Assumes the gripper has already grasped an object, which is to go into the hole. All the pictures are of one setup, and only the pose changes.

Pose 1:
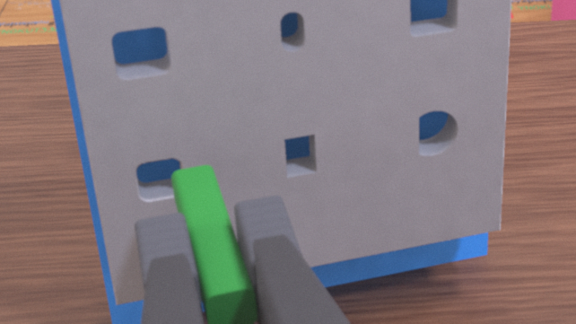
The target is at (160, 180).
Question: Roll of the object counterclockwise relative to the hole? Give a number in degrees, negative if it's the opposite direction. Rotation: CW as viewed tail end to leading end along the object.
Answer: 0

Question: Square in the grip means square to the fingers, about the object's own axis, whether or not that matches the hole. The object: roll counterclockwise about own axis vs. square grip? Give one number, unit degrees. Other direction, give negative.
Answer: 0

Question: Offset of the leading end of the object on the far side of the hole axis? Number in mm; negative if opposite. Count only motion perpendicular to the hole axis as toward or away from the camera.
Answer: -4

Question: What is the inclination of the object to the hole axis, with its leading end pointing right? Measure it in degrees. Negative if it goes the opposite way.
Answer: -2
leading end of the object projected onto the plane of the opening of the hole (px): (187, 159)
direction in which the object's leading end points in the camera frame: [-0.31, -0.48, 0.82]
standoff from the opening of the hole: 10 mm

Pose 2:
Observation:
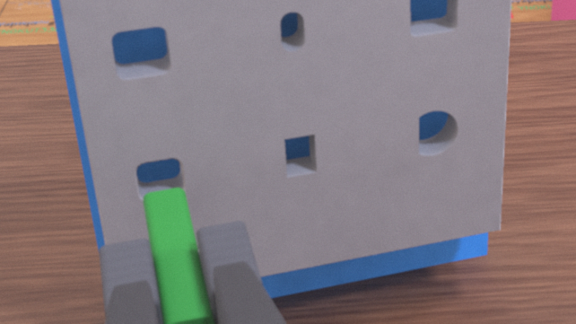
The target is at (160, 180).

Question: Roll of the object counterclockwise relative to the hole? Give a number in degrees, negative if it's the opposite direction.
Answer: 0

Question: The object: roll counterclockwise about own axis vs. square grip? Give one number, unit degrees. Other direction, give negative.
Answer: 0

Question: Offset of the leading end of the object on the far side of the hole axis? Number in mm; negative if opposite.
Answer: 0

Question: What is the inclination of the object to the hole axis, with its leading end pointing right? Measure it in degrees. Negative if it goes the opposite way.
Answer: 0
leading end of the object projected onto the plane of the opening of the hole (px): (160, 180)
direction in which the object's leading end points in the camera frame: [-0.28, -0.49, 0.83]
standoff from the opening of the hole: 11 mm

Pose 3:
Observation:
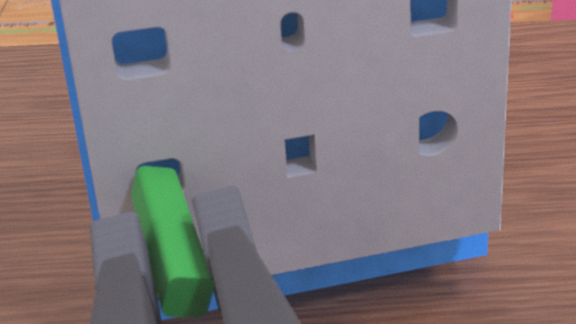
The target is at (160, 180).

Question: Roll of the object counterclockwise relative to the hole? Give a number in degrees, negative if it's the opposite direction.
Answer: -19

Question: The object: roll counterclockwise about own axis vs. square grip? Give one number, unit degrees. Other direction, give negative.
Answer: -24

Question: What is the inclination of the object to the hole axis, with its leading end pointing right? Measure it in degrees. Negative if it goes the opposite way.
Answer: -4
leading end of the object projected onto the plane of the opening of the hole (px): (153, 181)
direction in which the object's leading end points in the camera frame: [-0.34, -0.44, 0.83]
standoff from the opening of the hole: 1 mm

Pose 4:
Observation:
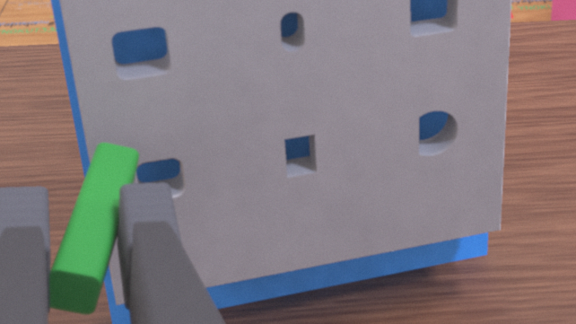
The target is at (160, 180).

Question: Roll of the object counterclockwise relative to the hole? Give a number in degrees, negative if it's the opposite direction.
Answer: -17

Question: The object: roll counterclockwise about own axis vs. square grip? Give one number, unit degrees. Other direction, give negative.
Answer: -7

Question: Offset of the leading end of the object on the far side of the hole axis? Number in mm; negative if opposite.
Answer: -11

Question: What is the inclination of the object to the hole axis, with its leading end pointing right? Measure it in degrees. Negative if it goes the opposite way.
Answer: 14
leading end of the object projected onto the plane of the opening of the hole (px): (113, 146)
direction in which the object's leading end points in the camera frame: [-0.04, -0.49, 0.87]
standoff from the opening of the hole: 6 mm

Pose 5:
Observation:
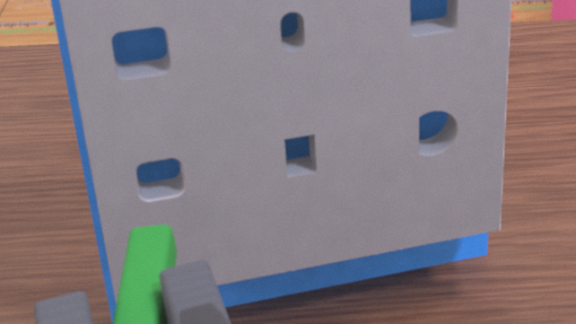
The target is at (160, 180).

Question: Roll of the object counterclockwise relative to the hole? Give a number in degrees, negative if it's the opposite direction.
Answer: 3

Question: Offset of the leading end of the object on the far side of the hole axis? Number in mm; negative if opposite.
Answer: 3

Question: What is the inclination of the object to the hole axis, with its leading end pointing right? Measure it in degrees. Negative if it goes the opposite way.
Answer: 11
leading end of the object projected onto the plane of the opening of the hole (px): (145, 196)
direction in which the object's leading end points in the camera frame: [-0.09, -0.51, 0.86]
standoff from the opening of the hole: 18 mm

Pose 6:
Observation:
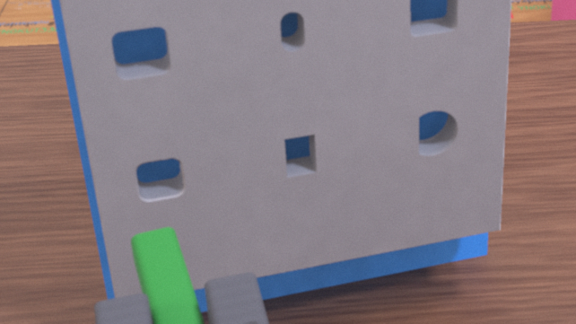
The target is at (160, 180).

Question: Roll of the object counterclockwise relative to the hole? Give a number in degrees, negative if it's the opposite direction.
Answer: 0

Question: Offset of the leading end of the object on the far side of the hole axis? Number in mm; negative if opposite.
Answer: 0

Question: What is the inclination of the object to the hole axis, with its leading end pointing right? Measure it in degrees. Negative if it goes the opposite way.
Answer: -4
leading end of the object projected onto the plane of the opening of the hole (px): (143, 182)
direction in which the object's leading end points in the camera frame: [-0.35, -0.55, 0.76]
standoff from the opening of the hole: 24 mm

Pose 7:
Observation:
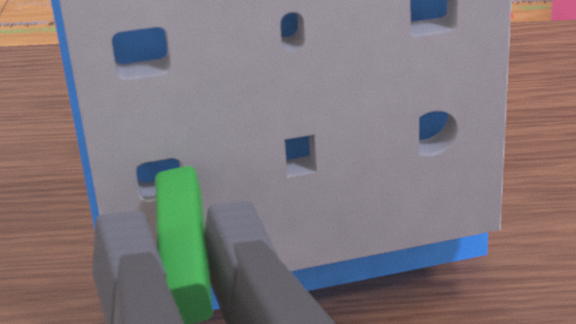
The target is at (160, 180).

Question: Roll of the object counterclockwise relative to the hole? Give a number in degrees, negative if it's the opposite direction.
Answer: 7

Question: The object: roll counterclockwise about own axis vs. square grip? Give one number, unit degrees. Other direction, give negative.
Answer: 17

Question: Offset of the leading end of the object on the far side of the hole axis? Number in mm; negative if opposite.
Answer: 0

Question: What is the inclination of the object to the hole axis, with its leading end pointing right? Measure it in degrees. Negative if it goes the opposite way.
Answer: 5
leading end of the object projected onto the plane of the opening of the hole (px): (176, 177)
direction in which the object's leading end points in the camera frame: [-0.20, -0.46, 0.86]
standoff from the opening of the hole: 3 mm

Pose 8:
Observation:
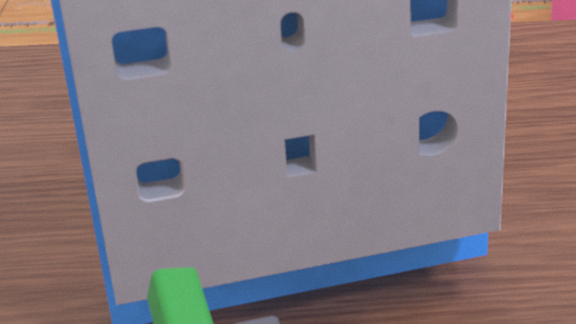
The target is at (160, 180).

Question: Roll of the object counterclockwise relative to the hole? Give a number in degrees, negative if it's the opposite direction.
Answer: -14

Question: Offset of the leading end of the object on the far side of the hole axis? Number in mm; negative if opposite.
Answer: 0

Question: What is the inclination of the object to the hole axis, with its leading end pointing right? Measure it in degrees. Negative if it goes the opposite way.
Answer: -4
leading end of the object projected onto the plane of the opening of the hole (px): (153, 182)
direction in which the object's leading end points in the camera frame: [-0.35, -0.58, 0.74]
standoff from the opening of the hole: 36 mm
